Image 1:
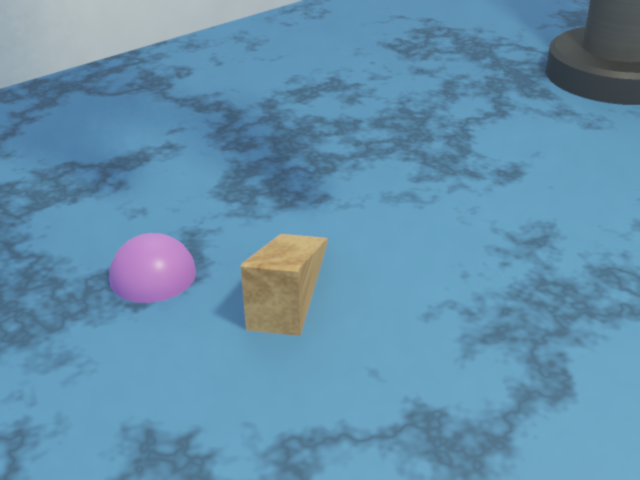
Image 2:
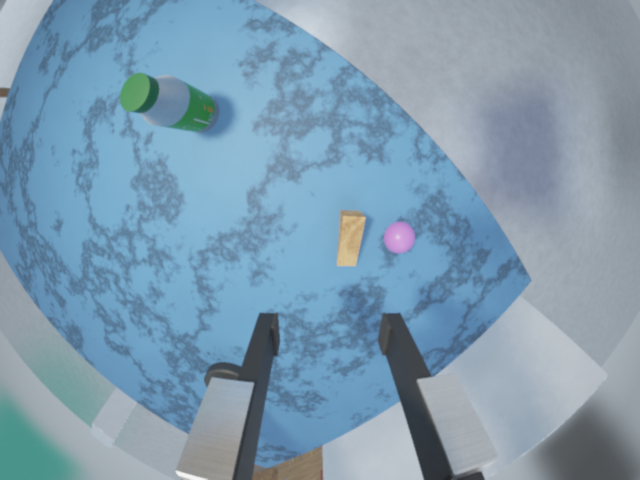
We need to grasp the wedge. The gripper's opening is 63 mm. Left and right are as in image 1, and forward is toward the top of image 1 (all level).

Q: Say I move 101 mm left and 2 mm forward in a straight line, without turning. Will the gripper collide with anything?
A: No
